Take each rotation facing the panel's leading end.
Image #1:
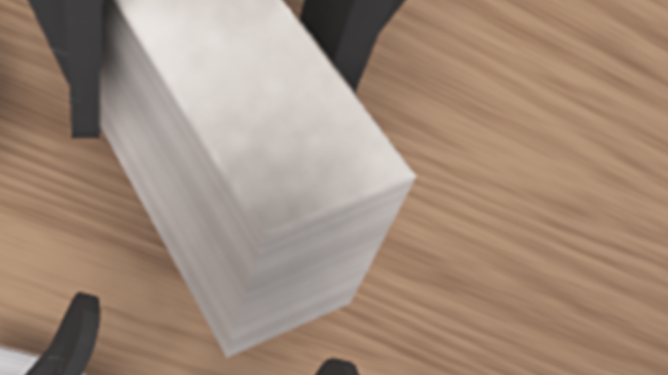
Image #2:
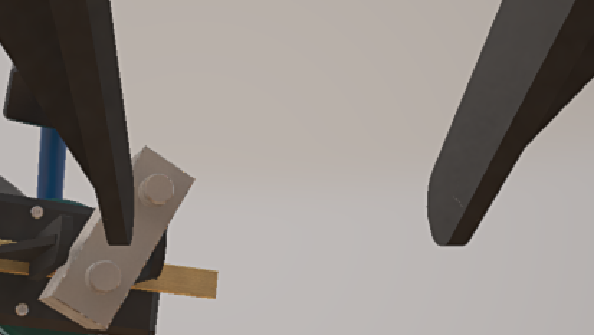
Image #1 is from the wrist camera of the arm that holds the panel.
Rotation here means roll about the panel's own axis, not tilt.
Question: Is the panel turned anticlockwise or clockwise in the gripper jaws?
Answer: clockwise
